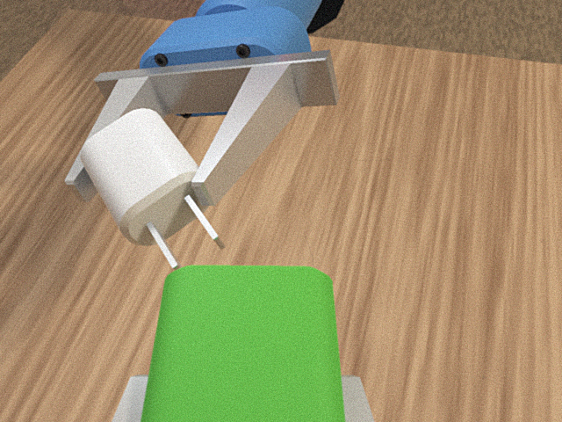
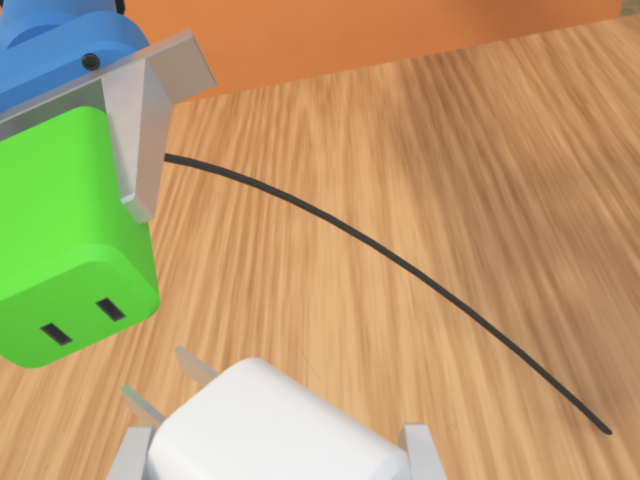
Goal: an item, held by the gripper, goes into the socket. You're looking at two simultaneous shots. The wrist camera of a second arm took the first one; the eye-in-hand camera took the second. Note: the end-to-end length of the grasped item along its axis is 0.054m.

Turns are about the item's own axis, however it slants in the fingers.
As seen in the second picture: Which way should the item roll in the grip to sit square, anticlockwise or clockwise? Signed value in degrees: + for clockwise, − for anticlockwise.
9

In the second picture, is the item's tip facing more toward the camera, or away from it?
away

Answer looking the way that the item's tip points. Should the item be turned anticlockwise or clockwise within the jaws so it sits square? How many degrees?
clockwise, 9 degrees

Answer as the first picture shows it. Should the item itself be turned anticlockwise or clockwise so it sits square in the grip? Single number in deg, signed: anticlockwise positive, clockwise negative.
9

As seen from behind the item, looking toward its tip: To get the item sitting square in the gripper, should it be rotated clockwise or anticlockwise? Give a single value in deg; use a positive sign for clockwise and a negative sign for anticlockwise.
9
